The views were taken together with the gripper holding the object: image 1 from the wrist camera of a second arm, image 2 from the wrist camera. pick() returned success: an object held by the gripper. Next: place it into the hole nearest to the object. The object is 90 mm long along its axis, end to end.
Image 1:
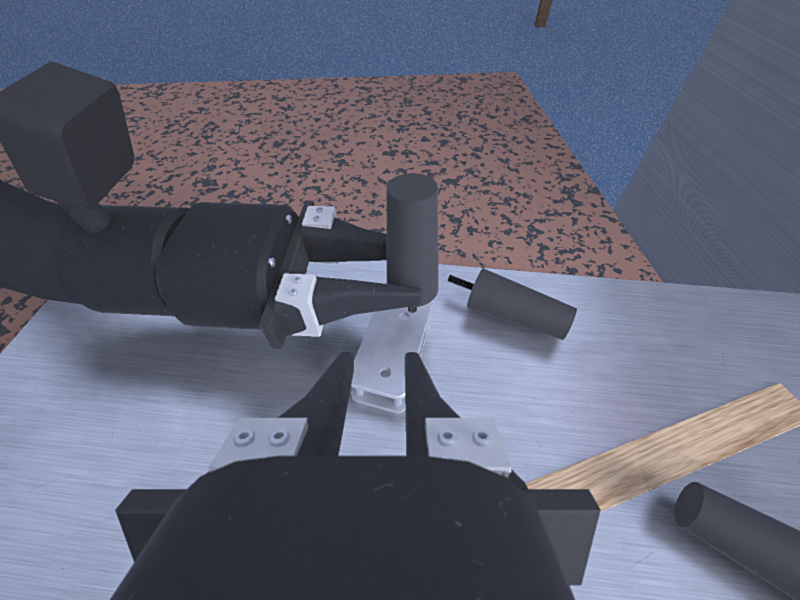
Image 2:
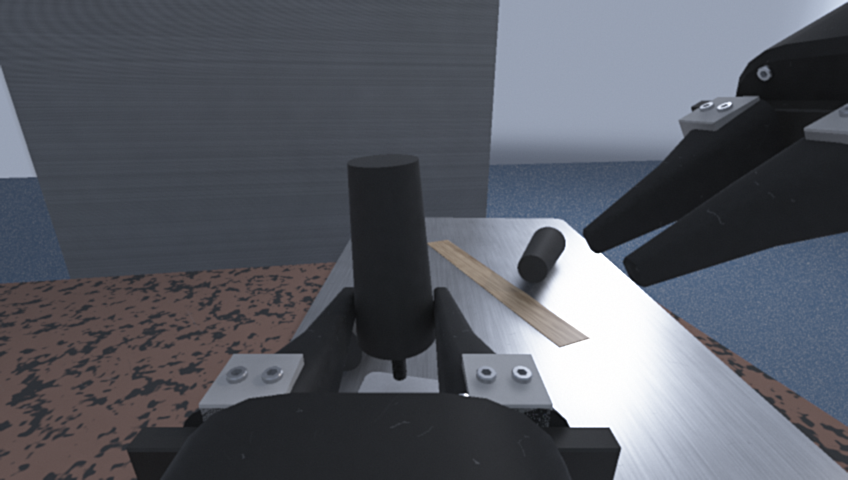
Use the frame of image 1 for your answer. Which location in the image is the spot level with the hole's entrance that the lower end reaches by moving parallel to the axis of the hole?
(412, 316)
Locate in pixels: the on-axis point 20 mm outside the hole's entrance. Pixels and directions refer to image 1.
(404, 297)
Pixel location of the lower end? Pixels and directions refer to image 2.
(400, 376)
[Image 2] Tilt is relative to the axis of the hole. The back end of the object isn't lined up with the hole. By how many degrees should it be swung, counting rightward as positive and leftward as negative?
+3°
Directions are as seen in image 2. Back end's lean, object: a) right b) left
b
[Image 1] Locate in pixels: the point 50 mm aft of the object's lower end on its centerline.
(412, 251)
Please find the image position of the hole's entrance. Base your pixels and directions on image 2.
(399, 400)
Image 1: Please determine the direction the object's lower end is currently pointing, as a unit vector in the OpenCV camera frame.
[0.03, 0.66, 0.75]
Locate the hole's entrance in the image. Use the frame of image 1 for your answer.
(404, 316)
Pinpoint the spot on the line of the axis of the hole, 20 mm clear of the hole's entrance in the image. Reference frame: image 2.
(398, 359)
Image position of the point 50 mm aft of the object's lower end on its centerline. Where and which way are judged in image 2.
(391, 267)
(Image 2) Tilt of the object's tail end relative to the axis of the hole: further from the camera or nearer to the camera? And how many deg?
Nearer, 2°
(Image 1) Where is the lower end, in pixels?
(412, 309)
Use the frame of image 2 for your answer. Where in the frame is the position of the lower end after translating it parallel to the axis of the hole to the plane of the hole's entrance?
(400, 391)
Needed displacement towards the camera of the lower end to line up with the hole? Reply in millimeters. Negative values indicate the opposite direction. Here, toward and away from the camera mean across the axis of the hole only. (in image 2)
+5.1
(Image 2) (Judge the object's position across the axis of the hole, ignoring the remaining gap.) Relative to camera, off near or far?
Far
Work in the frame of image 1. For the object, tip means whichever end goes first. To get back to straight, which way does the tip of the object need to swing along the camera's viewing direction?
Away from the camera
